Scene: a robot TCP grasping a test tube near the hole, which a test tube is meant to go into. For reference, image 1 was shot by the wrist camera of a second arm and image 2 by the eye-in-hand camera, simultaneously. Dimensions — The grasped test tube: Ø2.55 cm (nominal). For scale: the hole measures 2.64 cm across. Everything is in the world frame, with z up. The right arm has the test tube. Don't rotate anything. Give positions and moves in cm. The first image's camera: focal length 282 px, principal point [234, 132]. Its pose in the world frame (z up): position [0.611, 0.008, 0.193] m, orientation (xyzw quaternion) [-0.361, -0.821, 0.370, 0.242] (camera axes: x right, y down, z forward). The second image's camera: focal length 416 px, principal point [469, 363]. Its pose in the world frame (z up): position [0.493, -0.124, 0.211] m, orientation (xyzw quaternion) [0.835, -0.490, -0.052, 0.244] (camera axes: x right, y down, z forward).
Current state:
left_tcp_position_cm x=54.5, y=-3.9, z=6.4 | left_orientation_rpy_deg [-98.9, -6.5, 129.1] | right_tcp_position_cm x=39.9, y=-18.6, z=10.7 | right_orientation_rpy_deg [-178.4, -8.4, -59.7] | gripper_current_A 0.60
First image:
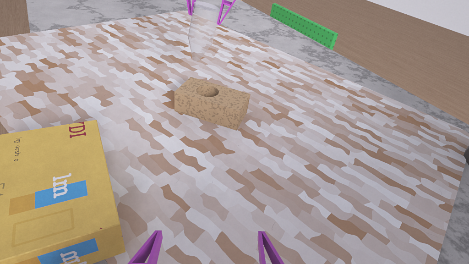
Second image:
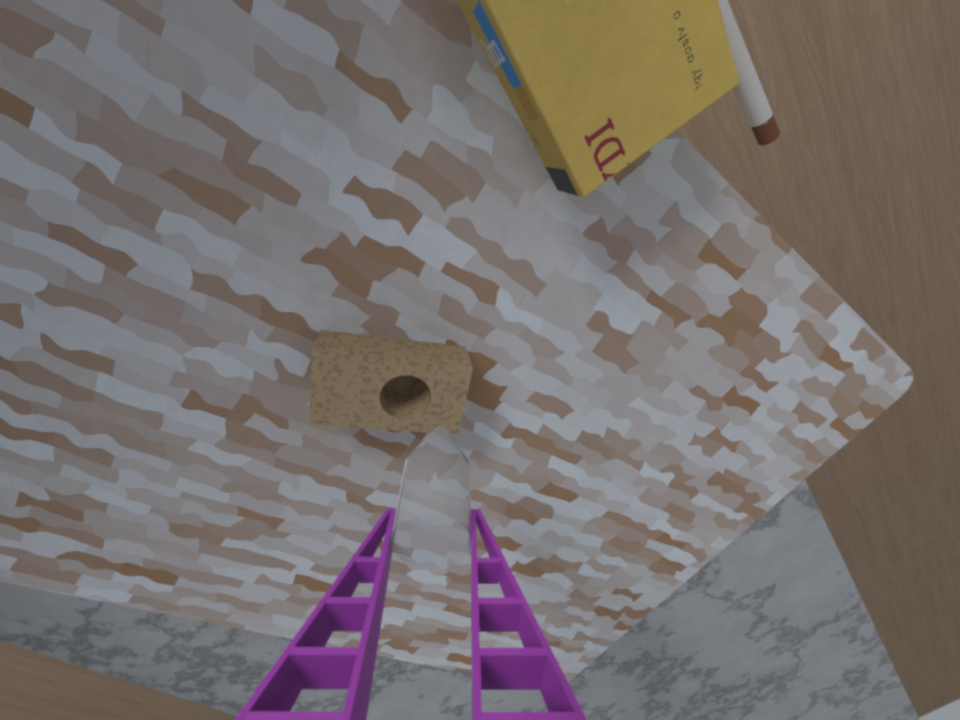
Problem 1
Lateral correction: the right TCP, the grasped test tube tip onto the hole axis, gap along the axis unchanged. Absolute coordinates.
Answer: x=38.7, y=-17.6, z=10.7
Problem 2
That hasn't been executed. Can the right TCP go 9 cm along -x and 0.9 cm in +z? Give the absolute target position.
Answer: x=30.9, y=-18.6, z=11.6
